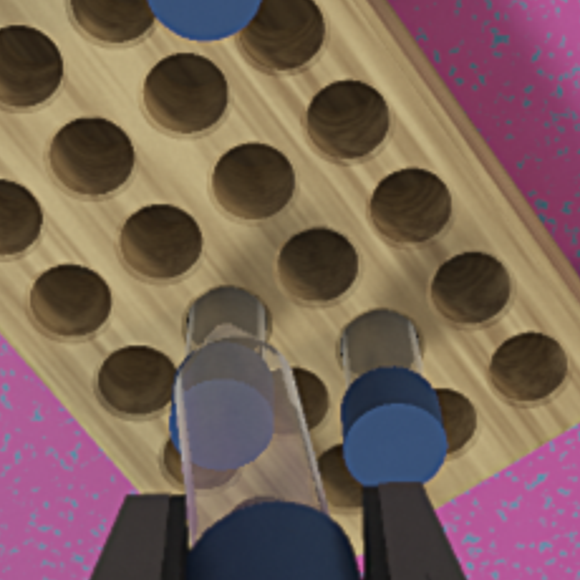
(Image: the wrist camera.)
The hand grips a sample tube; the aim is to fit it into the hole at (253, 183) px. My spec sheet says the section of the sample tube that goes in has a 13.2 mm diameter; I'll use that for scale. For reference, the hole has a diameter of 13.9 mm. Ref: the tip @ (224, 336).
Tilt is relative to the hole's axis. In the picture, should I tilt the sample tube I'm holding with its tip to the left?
No
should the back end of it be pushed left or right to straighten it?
left
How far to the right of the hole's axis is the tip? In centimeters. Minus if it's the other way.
-0.3
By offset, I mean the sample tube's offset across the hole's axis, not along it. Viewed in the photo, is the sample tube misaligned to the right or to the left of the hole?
Left
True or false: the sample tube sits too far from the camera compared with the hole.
False
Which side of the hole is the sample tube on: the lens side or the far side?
the lens side
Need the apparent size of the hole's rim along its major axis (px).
84 px
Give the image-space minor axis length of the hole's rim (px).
77 px
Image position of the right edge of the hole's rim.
(295, 184)
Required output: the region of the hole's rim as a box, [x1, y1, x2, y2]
[211, 144, 295, 221]
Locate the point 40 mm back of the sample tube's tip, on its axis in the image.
(264, 551)
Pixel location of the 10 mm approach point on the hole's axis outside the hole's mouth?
(253, 208)
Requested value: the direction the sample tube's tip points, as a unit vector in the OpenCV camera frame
[-0.17, -0.31, 0.93]
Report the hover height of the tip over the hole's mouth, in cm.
6.6 cm
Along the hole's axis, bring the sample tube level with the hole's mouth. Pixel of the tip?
(236, 136)
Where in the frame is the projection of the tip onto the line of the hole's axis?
(249, 397)
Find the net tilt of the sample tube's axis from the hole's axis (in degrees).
7°
